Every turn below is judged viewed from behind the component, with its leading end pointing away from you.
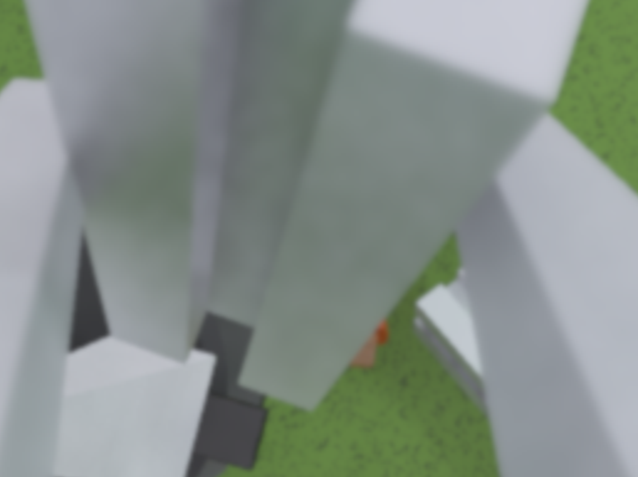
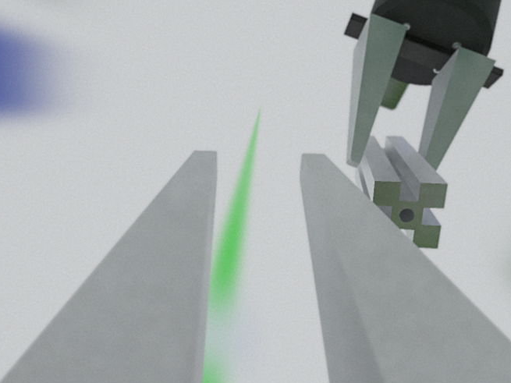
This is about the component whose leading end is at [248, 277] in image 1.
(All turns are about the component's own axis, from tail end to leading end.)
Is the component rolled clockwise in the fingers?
yes
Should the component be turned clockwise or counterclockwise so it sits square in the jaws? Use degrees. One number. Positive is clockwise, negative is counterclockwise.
-19
